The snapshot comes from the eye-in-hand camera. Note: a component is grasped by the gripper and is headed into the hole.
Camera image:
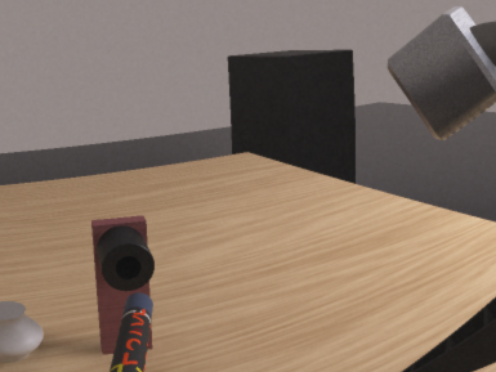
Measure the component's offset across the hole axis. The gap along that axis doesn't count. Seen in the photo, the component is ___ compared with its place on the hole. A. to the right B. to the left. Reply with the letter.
B

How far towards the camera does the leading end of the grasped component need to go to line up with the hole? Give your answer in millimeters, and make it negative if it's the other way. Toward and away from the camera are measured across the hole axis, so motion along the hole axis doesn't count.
-1

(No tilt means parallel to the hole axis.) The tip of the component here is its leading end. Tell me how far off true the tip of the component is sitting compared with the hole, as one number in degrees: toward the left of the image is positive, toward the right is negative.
-13°

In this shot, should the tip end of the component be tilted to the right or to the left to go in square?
It should be tilted to the left.
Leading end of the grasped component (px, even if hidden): (139, 303)
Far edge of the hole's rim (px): (132, 278)
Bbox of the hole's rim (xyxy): [115, 256, 141, 279]
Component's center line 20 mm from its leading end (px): (135, 326)
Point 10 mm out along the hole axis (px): (131, 275)
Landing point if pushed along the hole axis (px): (126, 266)
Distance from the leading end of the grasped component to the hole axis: 1 mm
